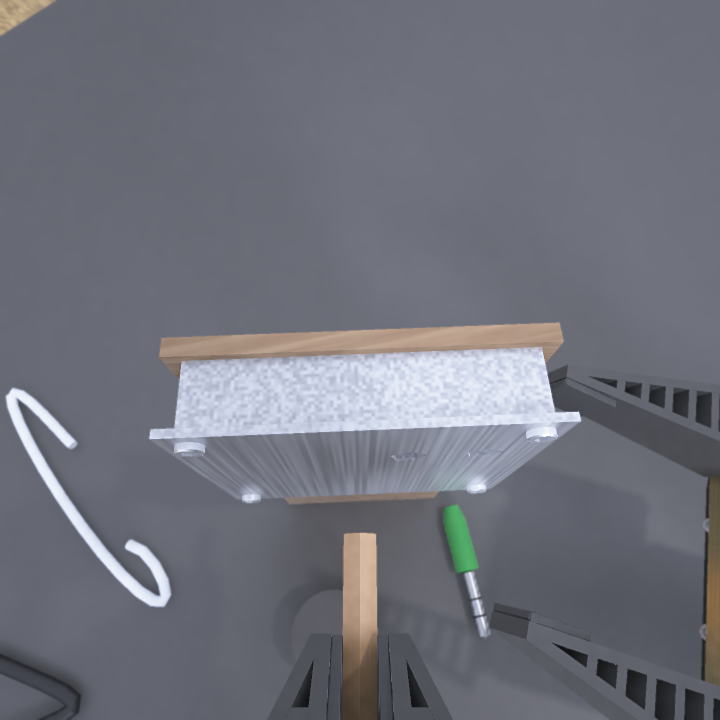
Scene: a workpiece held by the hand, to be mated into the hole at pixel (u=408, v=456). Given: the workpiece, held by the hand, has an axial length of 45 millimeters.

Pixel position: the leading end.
(360, 534)
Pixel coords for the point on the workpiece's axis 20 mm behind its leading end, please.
(360, 641)
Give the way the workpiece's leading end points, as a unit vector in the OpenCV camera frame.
[0.00, -0.91, 0.41]
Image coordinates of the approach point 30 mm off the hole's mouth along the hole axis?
(420, 609)
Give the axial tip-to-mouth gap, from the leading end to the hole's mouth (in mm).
15.4
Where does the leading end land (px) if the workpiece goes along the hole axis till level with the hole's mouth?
(357, 462)
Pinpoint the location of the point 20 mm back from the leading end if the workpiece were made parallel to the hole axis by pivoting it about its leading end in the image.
(364, 641)
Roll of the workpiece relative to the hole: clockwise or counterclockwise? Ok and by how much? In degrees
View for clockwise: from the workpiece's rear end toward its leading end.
0°
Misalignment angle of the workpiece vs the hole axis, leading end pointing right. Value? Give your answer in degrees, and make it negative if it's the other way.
+2
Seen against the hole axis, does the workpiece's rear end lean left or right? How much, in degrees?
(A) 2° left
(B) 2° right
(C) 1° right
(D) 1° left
A
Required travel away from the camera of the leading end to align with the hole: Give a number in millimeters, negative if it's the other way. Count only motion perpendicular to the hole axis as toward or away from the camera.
-2.9
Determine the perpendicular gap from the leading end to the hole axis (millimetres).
11.8
